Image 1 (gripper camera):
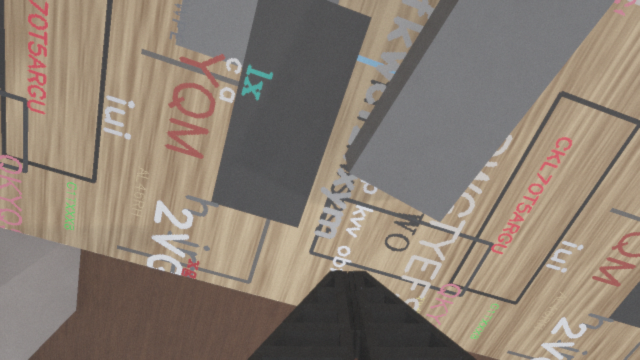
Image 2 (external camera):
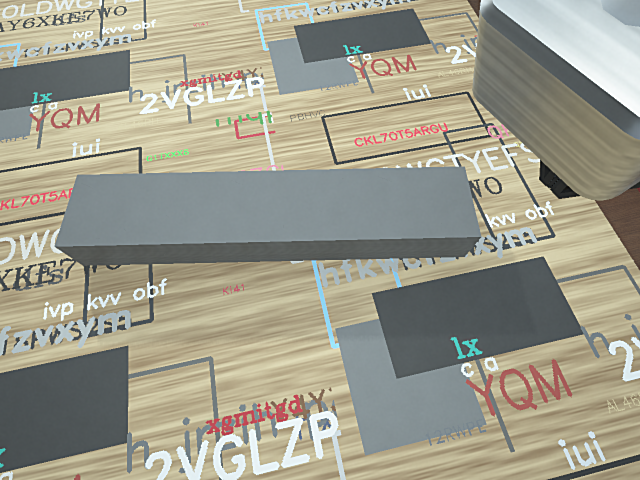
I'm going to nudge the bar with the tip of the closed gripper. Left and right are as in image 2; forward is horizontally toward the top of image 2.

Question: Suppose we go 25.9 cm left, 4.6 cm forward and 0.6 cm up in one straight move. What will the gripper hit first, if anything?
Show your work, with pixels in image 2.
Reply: Path of the gripper's tip: [557, 184] to [35, 104]
Height above the table: 4.8 cm to 5.4 cm
Nothing is in the way.
Answer: Nothing
